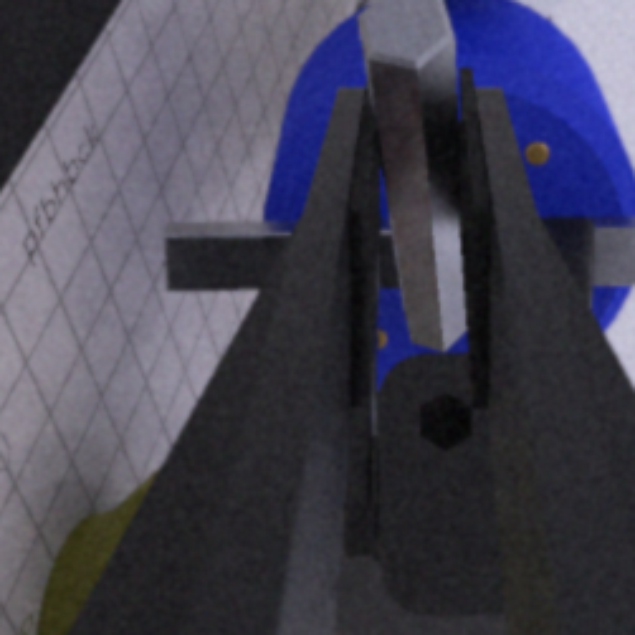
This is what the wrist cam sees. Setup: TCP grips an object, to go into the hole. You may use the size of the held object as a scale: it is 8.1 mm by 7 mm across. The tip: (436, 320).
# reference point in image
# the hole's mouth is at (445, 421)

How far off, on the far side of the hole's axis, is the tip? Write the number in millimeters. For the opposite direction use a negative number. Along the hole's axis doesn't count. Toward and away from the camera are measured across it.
-8.3
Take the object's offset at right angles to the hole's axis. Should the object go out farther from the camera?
Yes
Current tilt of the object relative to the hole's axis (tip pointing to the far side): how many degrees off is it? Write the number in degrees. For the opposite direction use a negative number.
9.2
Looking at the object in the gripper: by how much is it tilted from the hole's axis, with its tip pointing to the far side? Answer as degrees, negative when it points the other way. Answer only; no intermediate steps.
9.2
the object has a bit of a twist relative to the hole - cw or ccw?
ccw
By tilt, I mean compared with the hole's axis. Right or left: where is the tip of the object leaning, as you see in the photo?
right
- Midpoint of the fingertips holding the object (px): (419, 144)
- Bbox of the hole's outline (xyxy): [419, 394, 472, 449]
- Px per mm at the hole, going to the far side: 6.6
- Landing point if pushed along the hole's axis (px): (431, 476)
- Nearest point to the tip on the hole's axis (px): (453, 260)
